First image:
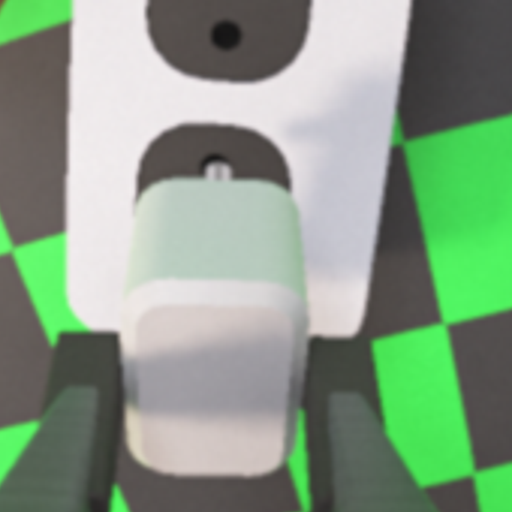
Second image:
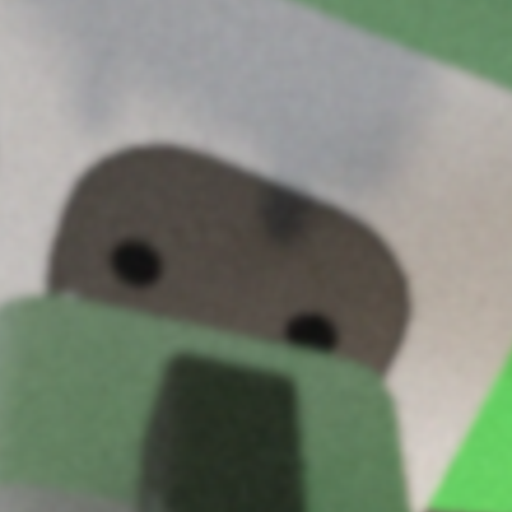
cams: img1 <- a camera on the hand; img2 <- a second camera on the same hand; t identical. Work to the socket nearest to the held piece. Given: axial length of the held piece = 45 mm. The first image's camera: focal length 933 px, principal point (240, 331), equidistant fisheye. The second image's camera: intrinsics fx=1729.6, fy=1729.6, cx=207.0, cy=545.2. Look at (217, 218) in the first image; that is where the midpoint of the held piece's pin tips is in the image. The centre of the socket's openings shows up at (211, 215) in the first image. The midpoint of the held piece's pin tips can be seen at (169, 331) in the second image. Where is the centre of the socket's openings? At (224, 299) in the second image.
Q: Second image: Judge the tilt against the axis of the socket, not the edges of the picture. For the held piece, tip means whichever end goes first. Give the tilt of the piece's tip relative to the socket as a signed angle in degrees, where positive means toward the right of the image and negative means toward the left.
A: -13°
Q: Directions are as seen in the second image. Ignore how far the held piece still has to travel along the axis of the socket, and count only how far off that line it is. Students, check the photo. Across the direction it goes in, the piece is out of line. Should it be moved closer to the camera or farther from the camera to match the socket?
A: Farther
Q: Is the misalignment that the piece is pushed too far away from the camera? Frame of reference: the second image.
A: No
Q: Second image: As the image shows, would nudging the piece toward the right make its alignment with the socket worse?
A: No
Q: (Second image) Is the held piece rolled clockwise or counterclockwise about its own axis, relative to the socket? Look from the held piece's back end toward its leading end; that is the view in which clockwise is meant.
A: Counterclockwise
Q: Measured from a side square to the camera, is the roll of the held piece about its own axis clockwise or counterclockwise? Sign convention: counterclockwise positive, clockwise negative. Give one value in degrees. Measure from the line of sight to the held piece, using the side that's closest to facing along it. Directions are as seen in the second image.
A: -13
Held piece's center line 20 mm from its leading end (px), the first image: (215, 287)
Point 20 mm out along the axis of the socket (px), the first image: (204, 256)
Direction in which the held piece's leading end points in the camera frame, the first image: [-0.01, -0.65, 0.76]
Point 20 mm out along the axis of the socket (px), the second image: (178, 412)
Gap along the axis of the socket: 10.7 mm
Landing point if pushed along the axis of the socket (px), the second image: (194, 274)
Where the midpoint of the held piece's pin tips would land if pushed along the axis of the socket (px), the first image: (220, 197)
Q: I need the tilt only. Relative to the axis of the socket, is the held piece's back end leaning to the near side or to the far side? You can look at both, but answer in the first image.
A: Far side
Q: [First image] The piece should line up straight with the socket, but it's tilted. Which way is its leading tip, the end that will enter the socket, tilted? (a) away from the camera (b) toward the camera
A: b
